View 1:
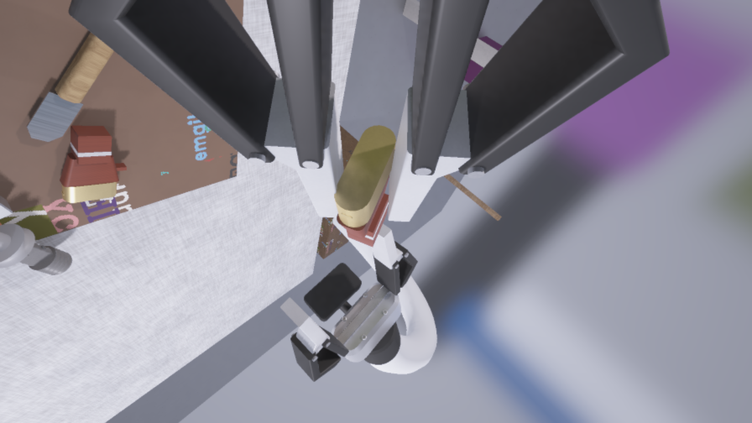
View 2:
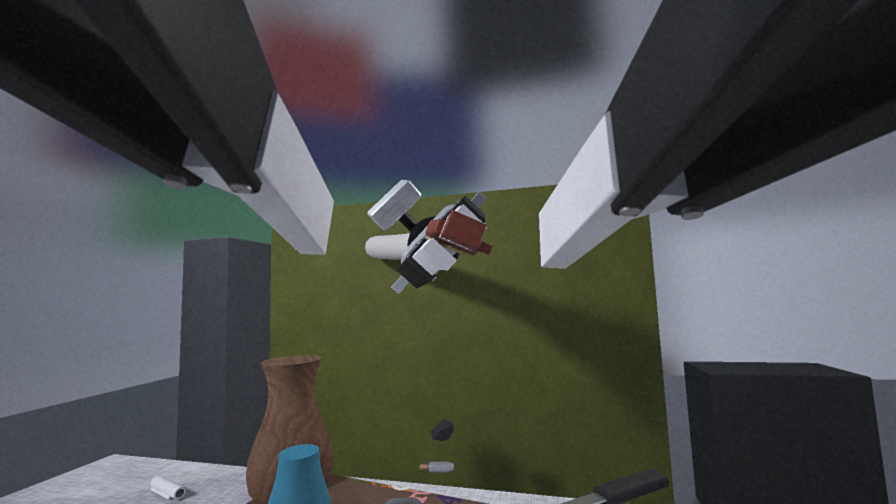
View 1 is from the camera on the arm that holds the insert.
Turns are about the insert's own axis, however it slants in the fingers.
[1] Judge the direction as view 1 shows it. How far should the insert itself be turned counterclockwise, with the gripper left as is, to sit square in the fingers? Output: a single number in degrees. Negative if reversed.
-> 20
